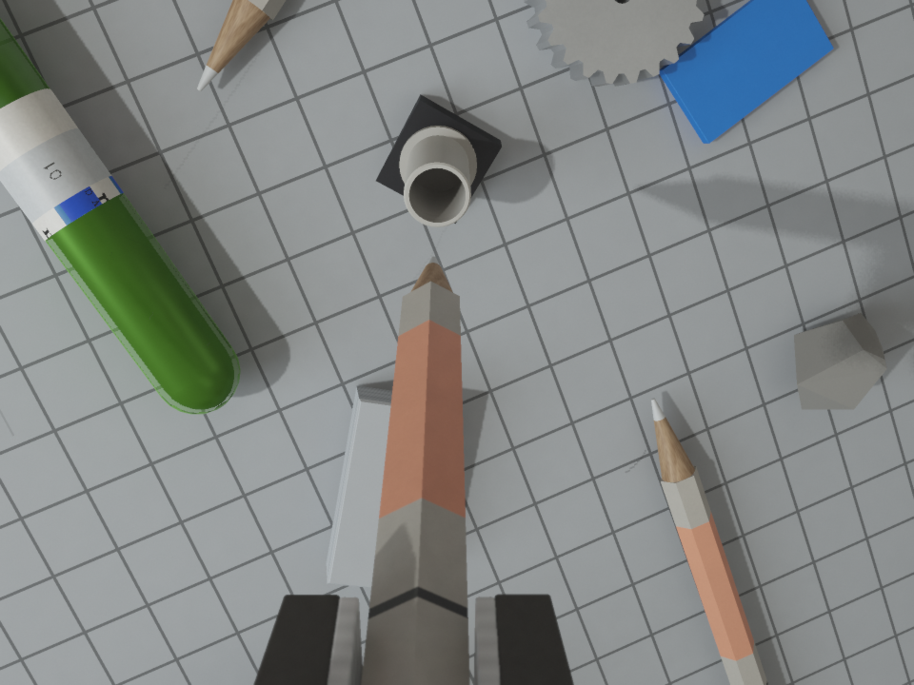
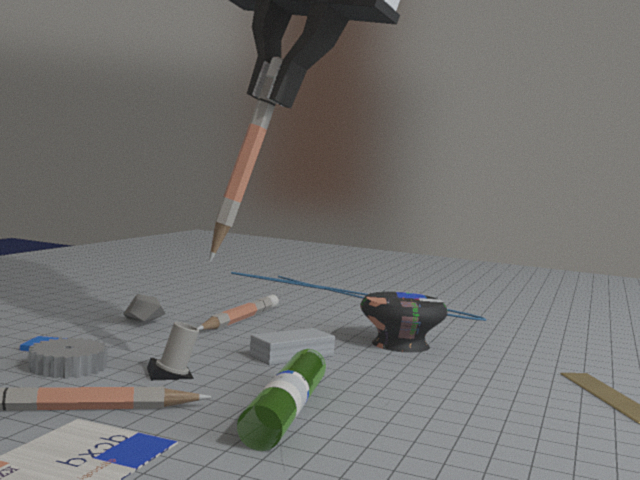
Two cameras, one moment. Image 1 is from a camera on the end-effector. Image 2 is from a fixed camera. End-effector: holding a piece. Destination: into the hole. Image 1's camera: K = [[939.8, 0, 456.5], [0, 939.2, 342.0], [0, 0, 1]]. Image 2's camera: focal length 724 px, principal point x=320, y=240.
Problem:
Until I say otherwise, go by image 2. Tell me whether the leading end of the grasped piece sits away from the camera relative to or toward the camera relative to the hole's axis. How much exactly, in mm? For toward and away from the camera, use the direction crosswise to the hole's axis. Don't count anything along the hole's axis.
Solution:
Toward, 1 mm
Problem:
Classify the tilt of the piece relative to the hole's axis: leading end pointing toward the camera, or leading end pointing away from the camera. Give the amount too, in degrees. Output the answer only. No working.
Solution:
Away, 0.1°
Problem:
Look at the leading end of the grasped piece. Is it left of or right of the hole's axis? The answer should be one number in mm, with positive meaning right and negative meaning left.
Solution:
0
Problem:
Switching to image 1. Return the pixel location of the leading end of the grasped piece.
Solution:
x=433, y=259
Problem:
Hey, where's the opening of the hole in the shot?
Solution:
x=437, y=195
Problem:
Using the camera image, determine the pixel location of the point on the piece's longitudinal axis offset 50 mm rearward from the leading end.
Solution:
x=428, y=391
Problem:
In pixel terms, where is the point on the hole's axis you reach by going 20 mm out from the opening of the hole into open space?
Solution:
x=436, y=225
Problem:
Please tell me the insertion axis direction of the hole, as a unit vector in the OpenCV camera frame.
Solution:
[-0.01, -0.45, 0.89]
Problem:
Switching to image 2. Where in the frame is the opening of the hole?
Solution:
x=186, y=326
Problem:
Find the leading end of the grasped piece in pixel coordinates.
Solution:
x=209, y=261
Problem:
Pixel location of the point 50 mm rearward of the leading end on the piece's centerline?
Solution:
x=238, y=180
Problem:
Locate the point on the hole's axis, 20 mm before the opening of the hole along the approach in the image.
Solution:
x=198, y=293
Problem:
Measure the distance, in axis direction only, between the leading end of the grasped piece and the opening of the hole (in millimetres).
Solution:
40 mm
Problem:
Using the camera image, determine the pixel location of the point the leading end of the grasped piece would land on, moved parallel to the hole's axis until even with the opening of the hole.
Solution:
x=186, y=326
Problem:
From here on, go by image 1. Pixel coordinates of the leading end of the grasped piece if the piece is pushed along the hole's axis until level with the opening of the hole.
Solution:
x=435, y=194
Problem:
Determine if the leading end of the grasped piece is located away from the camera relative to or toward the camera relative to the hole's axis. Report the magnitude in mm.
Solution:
0 mm
